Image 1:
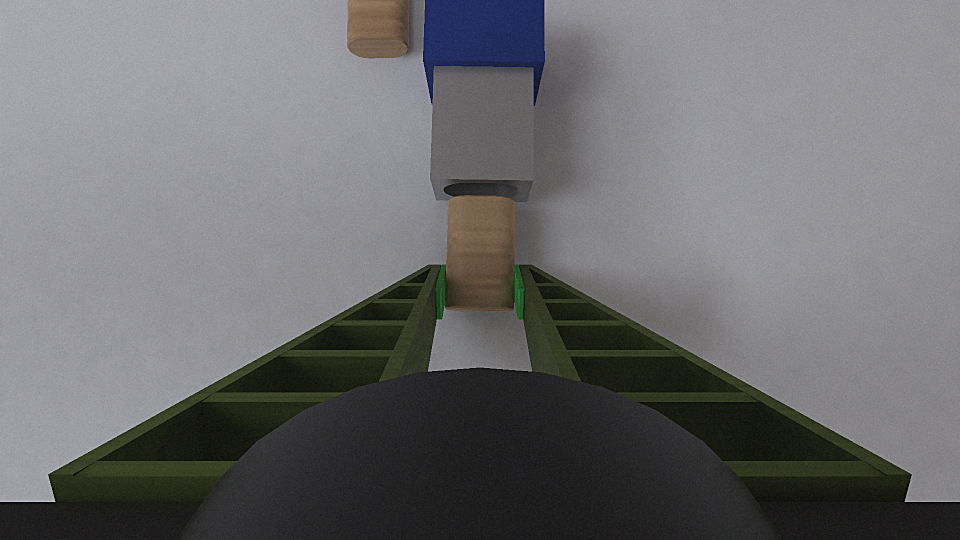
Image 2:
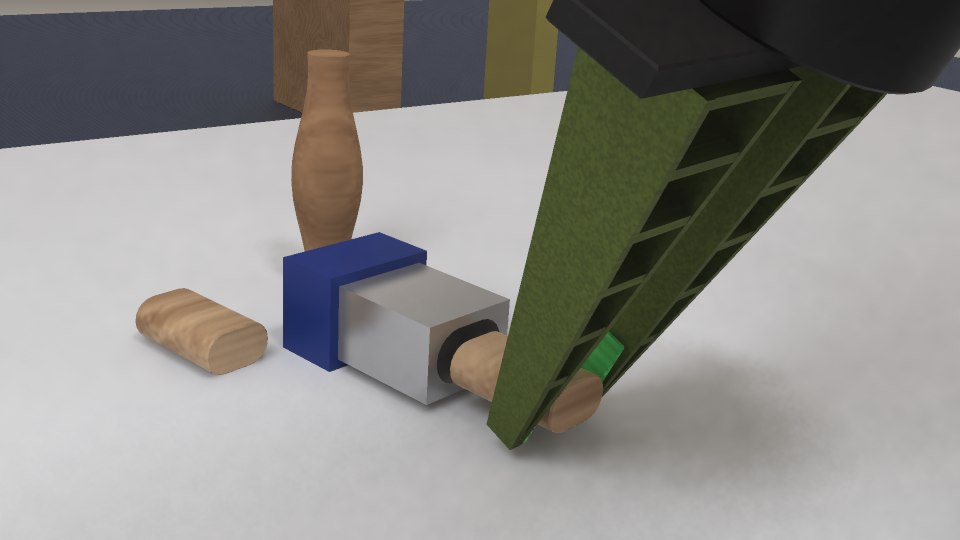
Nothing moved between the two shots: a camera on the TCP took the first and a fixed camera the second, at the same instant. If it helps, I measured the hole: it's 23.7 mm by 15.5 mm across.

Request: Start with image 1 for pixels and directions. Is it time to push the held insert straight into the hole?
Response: Yes. It's lined up and straight, so push it straight in.
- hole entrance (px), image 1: [481, 191]
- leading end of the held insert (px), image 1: [481, 200]
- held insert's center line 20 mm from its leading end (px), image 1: [480, 264]
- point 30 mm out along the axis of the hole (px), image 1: [479, 287]
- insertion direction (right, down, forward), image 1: [0.02, -0.99, 0.16]
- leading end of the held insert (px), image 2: [477, 357]
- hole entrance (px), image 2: [469, 351]
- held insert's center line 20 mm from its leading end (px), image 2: [534, 384]
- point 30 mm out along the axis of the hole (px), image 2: [556, 391]
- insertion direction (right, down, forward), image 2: [-0.73, -0.28, 0.63]
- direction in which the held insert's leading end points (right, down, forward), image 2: [-0.73, -0.28, 0.63]
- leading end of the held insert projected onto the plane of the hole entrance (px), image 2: [468, 353]
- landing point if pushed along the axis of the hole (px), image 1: [481, 191]
